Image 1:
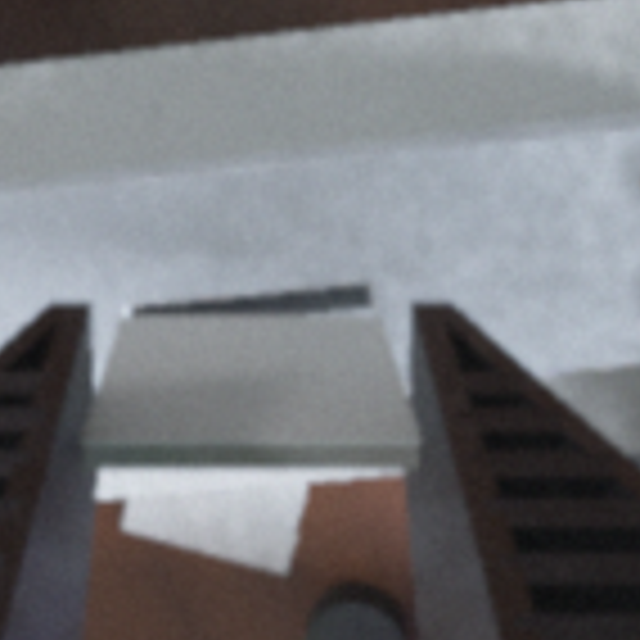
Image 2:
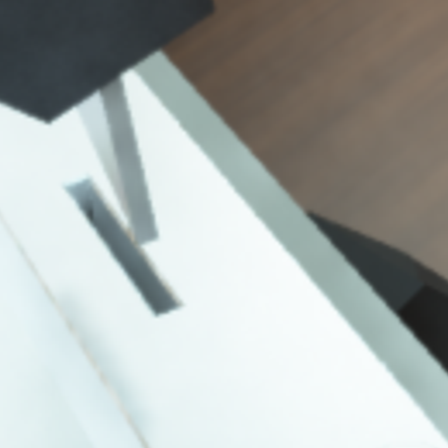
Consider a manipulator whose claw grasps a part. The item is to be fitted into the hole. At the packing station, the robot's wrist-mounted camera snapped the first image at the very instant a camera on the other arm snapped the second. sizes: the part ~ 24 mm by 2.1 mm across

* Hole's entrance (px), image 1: x=248, y=308
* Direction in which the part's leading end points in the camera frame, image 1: [0.00, -0.03, 1.00]
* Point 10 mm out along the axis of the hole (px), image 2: x=105, y=158
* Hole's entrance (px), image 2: x=119, y=241
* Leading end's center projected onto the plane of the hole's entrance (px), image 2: x=126, y=248
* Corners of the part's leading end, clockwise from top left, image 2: x=67, y=91, x=87, y=84, x=160, y=240, x=138, y=248
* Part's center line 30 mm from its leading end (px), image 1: x=251, y=446
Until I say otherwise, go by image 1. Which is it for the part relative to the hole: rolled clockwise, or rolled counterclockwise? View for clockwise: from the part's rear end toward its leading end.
Clockwise
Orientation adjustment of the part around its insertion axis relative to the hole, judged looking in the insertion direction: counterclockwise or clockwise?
counterclockwise
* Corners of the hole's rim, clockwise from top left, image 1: x=126, y=307, x=369, y=283, x=372, y=308, x=129, y=332
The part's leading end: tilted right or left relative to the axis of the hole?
Left
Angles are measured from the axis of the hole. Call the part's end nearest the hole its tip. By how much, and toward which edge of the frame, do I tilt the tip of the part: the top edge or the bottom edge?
4.5° toward the bottom edge
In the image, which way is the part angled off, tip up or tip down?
Tip up
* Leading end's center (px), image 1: x=251, y=326
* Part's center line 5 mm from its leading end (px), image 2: x=101, y=122
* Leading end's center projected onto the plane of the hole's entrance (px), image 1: x=262, y=305
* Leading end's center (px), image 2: x=111, y=162
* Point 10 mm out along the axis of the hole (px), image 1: x=236, y=329
